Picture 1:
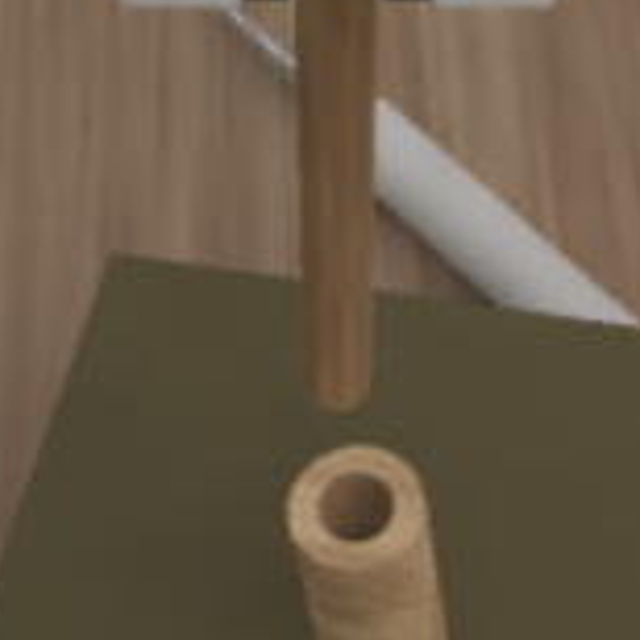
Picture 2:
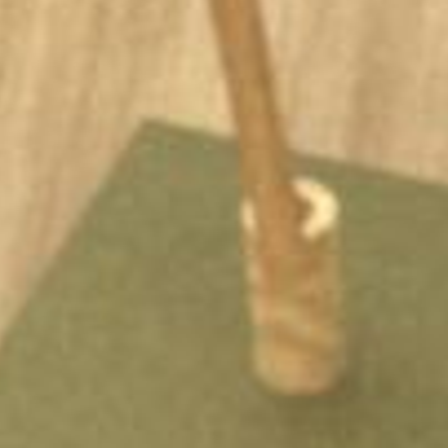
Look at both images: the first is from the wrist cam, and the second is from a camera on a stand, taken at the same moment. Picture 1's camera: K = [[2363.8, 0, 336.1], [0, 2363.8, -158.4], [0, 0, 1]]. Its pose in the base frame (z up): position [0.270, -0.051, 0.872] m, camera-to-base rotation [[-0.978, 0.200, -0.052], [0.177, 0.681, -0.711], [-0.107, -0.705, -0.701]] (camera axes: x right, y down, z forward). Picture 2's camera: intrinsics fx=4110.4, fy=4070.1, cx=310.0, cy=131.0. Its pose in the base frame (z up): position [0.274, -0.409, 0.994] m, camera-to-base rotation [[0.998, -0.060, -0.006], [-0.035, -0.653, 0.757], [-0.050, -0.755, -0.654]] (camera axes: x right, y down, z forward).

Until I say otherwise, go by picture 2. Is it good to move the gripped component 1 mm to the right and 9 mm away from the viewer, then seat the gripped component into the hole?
Not yet. Tilt the gripped component's top 6° to the right and 4° toward the viewer, pivoting on its lower end. Then make that move, and slide it straight in.
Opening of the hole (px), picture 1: (356, 507)
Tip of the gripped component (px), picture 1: (336, 380)
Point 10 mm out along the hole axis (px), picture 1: (338, 421)
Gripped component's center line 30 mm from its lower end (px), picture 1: (336, 104)
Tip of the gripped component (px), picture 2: (287, 271)
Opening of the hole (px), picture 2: (289, 209)
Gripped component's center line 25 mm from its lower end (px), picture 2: (244, 53)
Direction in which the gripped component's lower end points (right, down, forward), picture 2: [0.15, 0.79, 0.60]
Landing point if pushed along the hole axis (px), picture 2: (288, 274)
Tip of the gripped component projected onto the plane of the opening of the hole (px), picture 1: (337, 384)
